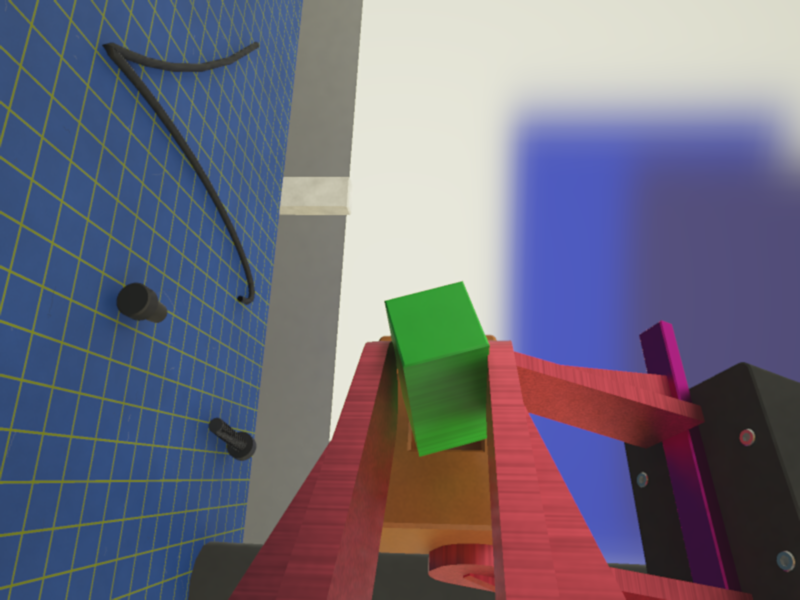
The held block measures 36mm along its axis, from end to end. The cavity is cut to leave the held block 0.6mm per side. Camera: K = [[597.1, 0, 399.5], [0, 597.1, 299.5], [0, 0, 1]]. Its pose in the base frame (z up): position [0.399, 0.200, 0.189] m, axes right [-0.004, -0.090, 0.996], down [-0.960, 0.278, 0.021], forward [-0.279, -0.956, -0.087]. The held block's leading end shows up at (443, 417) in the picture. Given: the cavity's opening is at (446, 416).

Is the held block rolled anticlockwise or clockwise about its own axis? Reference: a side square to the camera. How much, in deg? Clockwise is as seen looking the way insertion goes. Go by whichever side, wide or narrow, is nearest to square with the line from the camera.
Anticlockwise, 11.4°
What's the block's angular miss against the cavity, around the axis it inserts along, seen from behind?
16.9 degrees counterclockwise
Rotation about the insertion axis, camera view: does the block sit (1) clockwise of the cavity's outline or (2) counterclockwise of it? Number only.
2
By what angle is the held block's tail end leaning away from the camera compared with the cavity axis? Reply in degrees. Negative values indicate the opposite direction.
1.3
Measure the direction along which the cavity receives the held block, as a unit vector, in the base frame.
[-0.80, -0.60, 0.04]
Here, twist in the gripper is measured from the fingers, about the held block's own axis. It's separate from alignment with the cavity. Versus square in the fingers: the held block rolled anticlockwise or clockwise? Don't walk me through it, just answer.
Anticlockwise
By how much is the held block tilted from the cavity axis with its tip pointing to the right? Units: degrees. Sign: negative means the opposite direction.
0.0
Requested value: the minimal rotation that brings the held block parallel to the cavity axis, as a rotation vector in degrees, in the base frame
[0, 0, 1]
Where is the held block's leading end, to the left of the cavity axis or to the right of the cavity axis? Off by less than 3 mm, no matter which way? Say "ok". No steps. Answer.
ok
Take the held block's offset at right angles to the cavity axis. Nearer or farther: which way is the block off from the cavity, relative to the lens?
Nearer
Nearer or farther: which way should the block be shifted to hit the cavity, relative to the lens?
Farther
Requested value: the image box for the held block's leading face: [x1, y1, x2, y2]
[402, 381, 486, 457]
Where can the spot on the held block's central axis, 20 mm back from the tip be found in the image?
(439, 369)
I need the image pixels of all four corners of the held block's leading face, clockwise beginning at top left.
(402, 397), (465, 381), (486, 439), (419, 457)
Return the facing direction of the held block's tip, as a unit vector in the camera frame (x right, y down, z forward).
[0.10, 0.62, 0.78]
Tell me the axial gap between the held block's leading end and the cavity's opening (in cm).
0.8 cm
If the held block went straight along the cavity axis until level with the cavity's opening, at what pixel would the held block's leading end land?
(445, 433)
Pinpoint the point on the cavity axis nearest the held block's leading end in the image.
(444, 400)
